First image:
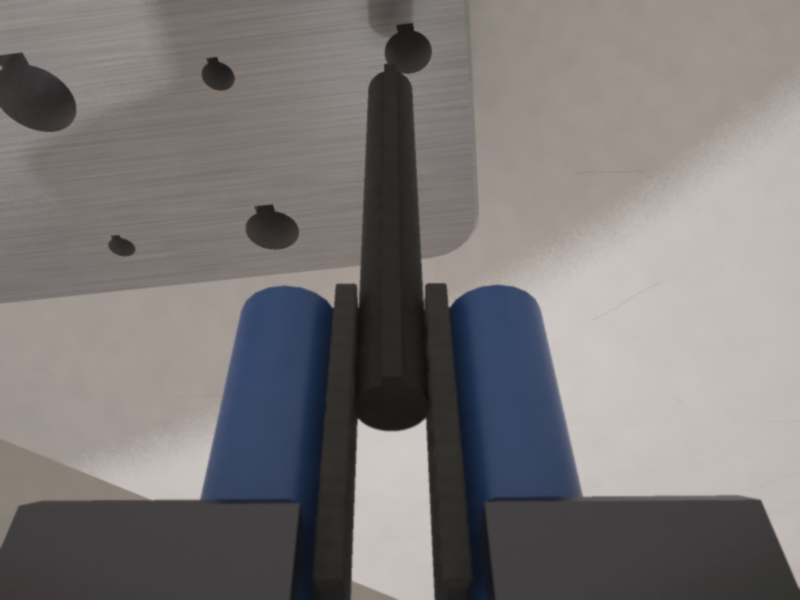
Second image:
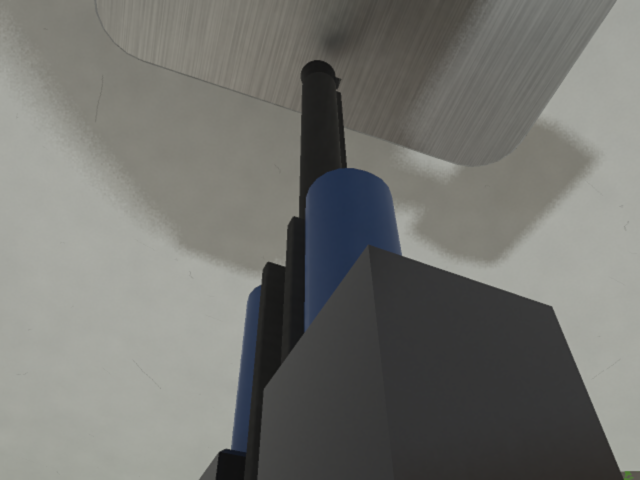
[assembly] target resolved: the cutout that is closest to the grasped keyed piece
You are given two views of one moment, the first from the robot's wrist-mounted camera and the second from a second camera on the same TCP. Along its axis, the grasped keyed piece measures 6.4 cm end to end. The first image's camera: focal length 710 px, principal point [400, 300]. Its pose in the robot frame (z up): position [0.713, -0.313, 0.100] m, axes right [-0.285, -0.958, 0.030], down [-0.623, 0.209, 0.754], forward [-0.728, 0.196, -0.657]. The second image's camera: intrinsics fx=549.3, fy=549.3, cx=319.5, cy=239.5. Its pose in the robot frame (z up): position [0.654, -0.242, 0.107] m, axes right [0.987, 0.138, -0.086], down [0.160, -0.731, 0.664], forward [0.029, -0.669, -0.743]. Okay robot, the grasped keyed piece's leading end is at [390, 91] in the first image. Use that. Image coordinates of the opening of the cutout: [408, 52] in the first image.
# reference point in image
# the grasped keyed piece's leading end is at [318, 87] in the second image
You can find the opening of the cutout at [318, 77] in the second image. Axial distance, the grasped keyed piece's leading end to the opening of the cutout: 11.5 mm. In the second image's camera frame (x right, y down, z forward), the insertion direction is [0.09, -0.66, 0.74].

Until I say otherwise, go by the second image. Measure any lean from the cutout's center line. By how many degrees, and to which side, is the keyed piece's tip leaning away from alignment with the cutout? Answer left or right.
6 degrees, left
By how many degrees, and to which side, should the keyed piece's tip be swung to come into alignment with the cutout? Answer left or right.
6 degrees, right
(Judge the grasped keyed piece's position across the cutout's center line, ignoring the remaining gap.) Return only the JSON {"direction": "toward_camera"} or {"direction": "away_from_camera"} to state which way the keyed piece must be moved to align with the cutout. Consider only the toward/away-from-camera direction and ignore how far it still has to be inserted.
{"direction": "away_from_camera"}
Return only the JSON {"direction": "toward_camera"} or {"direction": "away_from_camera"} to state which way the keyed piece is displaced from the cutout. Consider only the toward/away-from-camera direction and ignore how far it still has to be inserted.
{"direction": "toward_camera"}
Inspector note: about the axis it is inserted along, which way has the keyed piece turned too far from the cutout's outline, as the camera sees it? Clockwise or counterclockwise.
clockwise
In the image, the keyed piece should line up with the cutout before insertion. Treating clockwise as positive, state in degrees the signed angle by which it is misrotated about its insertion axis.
+7°
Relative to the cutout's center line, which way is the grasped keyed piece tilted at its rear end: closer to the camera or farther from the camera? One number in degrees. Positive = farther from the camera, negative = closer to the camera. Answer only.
0
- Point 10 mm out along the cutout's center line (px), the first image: [410, 85]
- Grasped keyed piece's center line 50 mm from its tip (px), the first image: [391, 308]
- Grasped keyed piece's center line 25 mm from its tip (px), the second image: [320, 156]
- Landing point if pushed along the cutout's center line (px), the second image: [323, 64]
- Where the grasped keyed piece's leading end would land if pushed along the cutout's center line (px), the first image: [388, 53]
